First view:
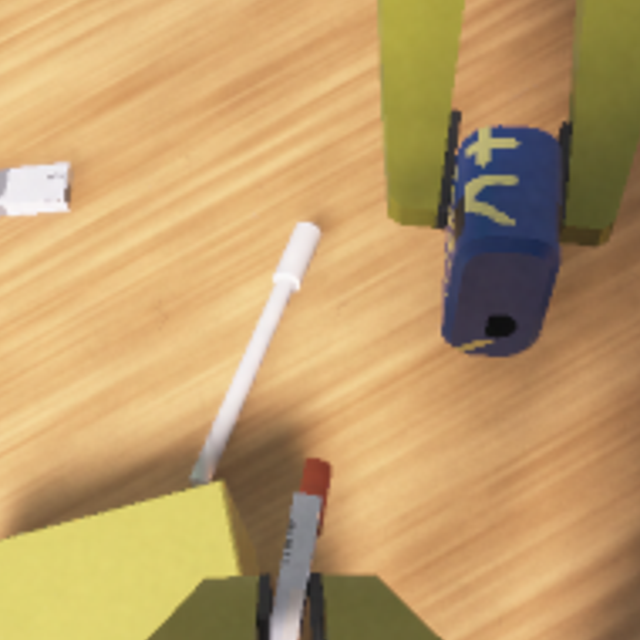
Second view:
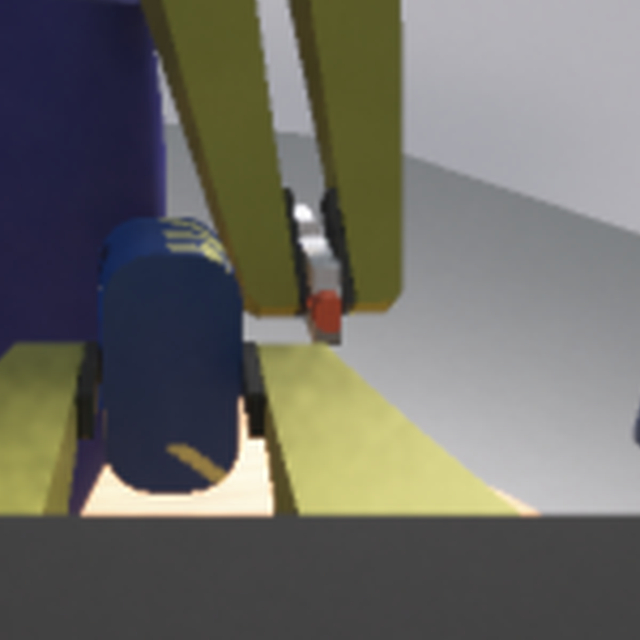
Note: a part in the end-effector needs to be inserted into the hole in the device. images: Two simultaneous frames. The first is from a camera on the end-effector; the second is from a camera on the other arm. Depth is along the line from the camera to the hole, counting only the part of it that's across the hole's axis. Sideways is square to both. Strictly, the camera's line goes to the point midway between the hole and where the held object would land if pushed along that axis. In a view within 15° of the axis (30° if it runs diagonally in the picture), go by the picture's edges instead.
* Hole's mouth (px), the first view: [498, 326]
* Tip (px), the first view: [315, 465]
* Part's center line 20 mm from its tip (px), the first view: [290, 604]
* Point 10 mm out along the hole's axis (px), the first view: [496, 386]
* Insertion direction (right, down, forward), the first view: [0.08, -0.92, 0.38]
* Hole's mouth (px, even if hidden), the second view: [156, 360]
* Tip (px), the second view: [330, 315]
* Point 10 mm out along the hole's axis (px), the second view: [151, 336]
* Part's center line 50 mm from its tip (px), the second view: [306, 260]
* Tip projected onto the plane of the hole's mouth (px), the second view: [363, 368]
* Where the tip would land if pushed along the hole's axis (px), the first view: [328, 321]
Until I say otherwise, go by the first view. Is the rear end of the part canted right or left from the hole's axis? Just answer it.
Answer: Left
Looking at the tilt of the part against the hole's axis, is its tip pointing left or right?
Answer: Right
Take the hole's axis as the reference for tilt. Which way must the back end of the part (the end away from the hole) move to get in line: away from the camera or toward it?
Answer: Toward it
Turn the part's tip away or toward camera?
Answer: away
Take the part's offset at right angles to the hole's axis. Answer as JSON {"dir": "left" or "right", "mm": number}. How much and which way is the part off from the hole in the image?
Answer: {"dir": "left", "mm": 23.8}
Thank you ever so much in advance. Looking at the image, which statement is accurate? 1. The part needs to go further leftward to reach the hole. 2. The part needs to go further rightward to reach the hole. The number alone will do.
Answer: 2
